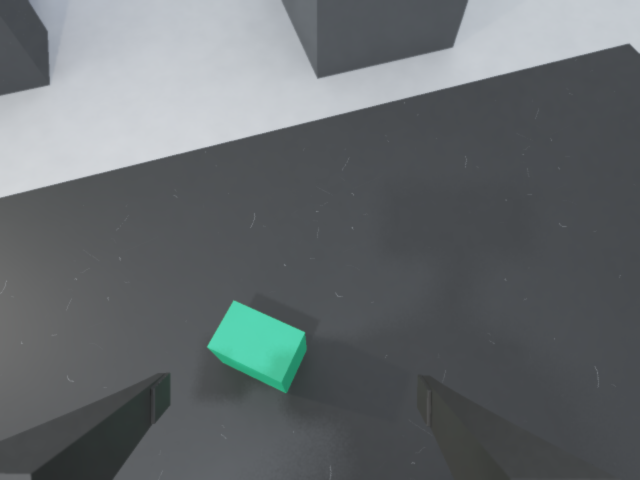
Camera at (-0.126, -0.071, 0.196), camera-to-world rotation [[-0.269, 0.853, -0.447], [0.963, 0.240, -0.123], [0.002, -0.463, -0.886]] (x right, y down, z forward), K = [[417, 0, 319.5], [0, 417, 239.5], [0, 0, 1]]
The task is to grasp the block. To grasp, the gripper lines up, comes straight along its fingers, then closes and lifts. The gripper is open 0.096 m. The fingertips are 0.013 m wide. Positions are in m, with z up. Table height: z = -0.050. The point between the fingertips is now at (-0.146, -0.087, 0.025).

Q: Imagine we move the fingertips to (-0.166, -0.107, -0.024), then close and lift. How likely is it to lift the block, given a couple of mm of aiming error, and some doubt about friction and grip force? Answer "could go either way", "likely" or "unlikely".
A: likely

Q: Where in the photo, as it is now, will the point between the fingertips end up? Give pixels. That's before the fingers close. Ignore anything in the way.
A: (273, 353)

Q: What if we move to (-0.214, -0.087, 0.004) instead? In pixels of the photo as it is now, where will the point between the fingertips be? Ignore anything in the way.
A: (335, 260)

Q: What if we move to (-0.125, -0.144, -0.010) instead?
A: (164, 412)

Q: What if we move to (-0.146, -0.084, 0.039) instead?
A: (297, 385)

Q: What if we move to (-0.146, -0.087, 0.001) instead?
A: (296, 397)
